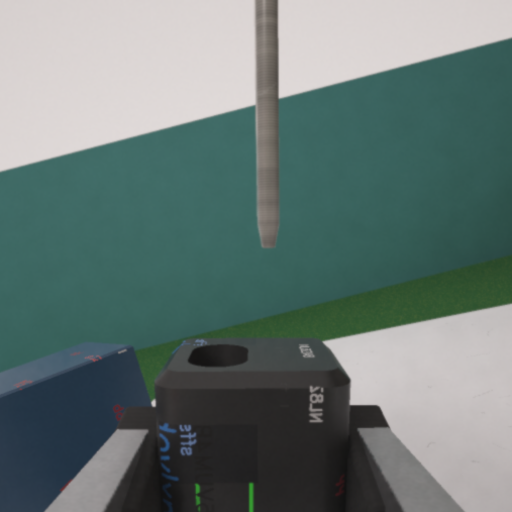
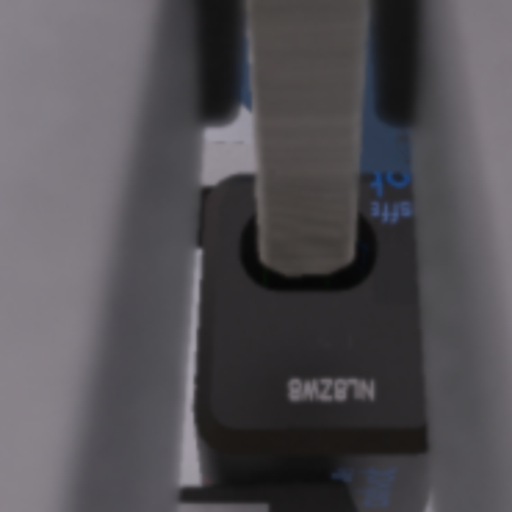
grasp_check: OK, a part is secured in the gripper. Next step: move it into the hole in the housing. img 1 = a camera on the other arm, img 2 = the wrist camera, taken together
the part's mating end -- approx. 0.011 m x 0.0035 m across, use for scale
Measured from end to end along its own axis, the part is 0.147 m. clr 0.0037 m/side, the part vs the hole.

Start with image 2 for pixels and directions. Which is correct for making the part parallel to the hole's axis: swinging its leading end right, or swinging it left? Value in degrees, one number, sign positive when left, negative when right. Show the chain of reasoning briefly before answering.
Leading end at x=306, y=265
50 mm back along its center line: x=308, y=57
If it were straight, that would be at x=316, y=63
The difference has a component of 9.2 px left
At about 10.69 px/mm, that's 9.2 / 10.69 = 0.9 mm
Its rear end leans asin(0.9 / 50) = 1° that way, so its leading end points right
Answer: 1
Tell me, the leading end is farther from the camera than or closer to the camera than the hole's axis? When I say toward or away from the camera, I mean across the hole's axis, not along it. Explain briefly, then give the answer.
Image 2: leading end at x=306, y=265, hole at x=308, y=247
Image 1: leading end at x=268, y=246, hole at x=219, y=354
Let g be the gap along the axis, d the offset away from image 2's camera, and s the offset to the right in image 2
s ≈ -0.1 mm
In image 2 it looks -1.9 mm out along the axis: 0.34 g + 0.94 d = -1.9
In image 1 it looks 18.8 mm out along the axis: 0.97 g + 0.03 d + 0.23 s = 18.8
Solving: g = 19.7 mm, d = -9.1 mm
Answer: Closer
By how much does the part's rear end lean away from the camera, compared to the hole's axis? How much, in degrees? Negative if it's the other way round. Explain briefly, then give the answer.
If it were straight, the part would be seen about 19° from end-on
It's seen about 20° from end-on
Its rear end leans 20 - 19 = 1° farther from the camera, so its leading end points closer to the camera
Answer: 1
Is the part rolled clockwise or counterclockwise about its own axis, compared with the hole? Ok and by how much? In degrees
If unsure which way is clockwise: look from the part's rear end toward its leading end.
1° counterclockwise
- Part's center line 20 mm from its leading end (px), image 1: x=266, y=123
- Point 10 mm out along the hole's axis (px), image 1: x=217, y=301
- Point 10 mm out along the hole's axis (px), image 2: x=310, y=216
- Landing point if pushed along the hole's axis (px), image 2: x=304, y=323
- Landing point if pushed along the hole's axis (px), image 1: x=268, y=355
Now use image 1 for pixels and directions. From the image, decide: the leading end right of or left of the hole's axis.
Right
